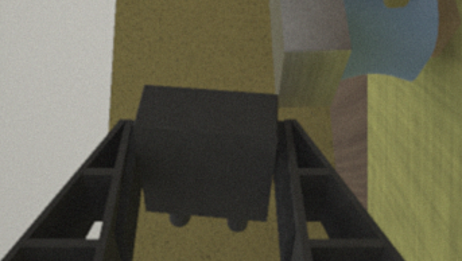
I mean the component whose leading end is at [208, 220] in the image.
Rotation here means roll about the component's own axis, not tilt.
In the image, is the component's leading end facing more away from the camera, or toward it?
away

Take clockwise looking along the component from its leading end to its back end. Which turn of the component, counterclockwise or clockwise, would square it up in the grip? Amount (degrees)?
5 degrees clockwise

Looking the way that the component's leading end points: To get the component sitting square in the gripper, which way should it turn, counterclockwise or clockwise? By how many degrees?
5 degrees counterclockwise

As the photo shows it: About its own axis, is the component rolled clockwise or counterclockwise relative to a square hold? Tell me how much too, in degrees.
5 degrees clockwise
